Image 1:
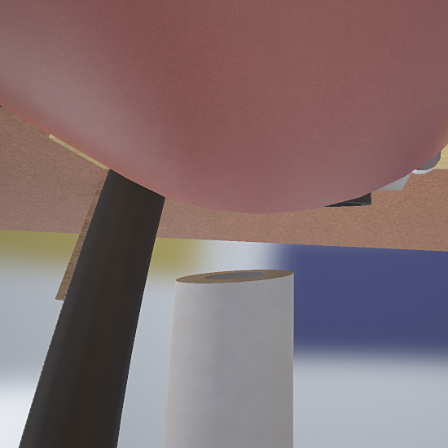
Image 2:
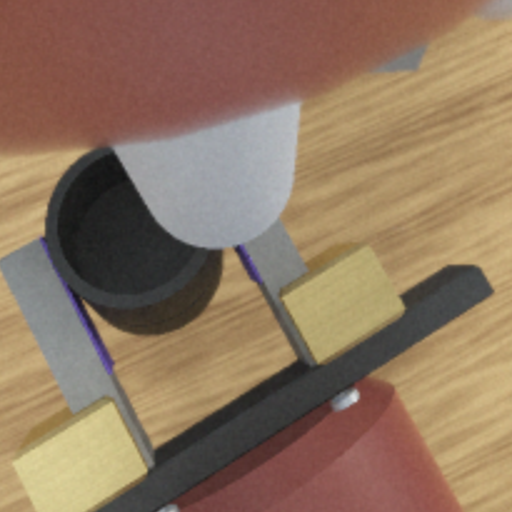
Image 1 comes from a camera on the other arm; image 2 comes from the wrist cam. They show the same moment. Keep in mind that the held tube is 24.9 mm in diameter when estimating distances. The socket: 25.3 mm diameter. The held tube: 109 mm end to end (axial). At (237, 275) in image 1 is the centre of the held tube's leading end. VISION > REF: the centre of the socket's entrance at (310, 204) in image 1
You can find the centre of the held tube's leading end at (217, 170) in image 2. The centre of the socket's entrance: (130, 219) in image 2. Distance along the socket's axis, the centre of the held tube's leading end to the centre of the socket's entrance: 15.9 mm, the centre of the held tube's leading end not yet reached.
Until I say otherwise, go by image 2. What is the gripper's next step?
Tilt the held tube's rear end 2.8 deg toward the top of the picture, pivoting on its tip. Shift the held tube 16 mm left and 5 mm toward the bottom of the picture. Then push it straight in.
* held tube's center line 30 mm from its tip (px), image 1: (231, 430)
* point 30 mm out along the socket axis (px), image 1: (308, 337)
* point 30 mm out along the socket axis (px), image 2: (107, 174)
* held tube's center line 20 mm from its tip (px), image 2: (210, 140)
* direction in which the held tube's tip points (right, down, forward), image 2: [-0.01, 0.39, 0.92]
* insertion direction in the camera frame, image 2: [-0.02, 0.43, 0.90]
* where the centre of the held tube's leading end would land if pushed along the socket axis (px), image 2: (220, 194)
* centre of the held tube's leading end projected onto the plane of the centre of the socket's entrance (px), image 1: (241, 203)
